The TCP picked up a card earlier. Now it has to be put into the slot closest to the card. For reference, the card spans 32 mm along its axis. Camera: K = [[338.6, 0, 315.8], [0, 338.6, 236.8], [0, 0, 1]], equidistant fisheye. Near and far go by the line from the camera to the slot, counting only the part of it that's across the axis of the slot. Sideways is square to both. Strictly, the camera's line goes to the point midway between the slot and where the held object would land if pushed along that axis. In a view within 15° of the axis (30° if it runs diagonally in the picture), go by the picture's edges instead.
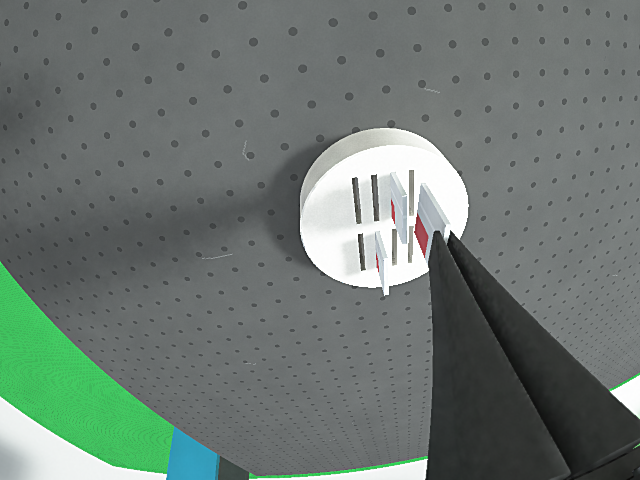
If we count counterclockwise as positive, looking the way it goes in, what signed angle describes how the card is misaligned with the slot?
-7°
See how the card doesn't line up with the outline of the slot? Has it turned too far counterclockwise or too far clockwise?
clockwise
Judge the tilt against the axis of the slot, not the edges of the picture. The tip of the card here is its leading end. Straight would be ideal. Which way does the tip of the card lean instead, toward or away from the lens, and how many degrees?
Away from the lens, 5°
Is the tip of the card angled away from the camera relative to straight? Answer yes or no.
yes
